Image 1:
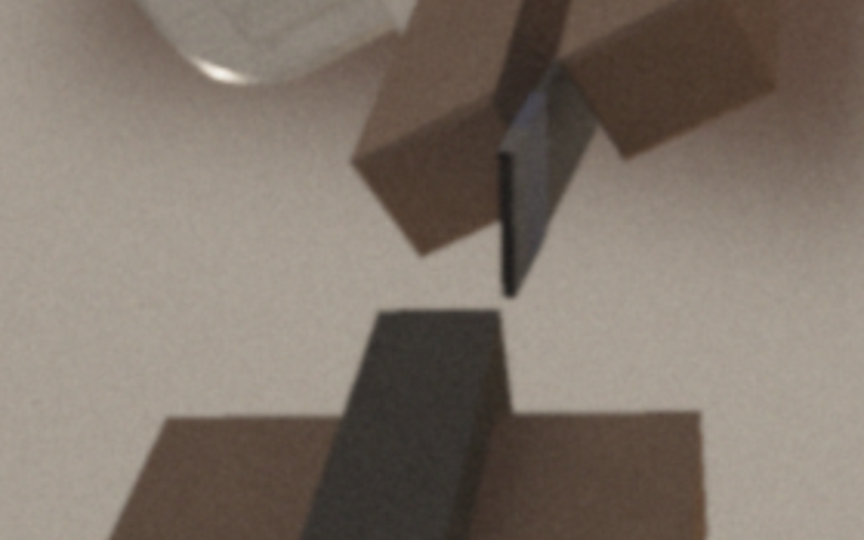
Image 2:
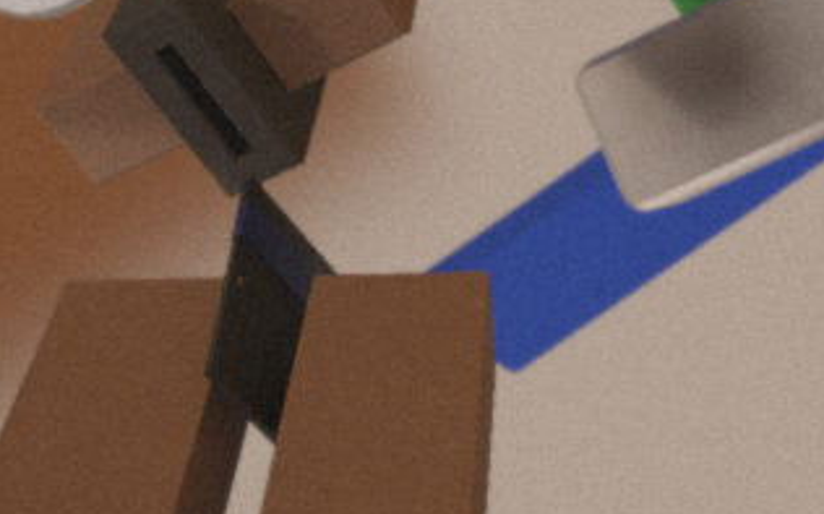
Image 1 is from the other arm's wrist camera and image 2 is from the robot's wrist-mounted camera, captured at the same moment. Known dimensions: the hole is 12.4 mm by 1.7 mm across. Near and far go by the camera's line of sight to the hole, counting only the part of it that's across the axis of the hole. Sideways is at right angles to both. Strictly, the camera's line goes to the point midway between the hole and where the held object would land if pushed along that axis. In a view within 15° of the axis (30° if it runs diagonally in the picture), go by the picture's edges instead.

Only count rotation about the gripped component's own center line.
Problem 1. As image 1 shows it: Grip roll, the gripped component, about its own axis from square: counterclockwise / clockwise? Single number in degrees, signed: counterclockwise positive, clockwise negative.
-31
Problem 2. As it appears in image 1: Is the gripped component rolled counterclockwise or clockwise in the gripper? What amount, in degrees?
Clockwise, 31 degrees
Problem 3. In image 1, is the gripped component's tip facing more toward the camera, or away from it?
Toward
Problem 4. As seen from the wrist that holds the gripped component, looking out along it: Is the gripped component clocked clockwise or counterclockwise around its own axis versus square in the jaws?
Counterclockwise
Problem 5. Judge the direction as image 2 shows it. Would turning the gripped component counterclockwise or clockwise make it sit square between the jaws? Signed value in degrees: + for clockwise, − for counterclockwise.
31
